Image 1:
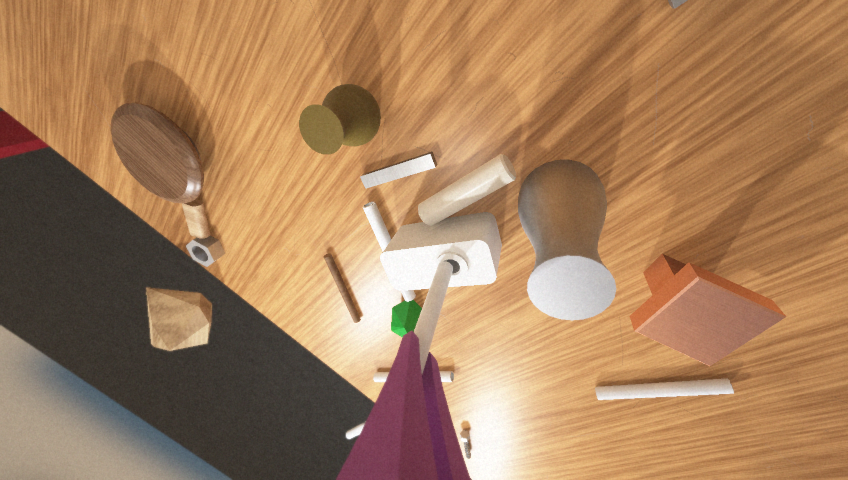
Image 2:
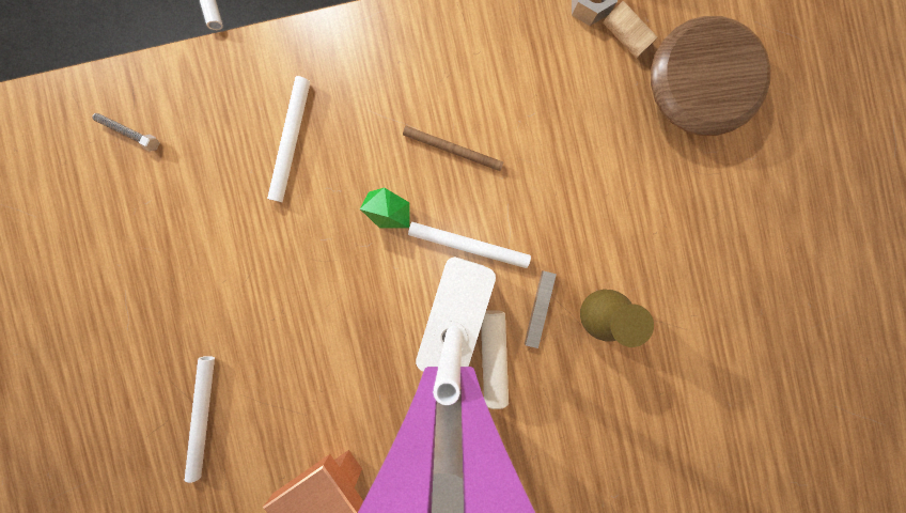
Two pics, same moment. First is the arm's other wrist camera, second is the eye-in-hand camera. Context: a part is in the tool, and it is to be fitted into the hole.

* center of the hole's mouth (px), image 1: (451, 267)
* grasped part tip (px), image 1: (445, 267)
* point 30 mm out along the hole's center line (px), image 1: (439, 300)
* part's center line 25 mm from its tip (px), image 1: (436, 295)
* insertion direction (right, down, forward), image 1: [0.28, -0.51, 0.81]
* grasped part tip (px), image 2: (454, 334)
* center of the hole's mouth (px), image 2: (450, 338)
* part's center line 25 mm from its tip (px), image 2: (452, 345)
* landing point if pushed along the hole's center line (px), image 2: (454, 333)
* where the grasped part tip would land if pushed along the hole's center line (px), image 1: (445, 266)
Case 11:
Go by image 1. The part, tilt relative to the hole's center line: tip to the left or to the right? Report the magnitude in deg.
2 degrees left
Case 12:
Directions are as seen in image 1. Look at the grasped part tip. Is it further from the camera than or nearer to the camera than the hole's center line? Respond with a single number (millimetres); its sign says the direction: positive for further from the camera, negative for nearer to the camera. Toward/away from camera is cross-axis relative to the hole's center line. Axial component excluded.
1
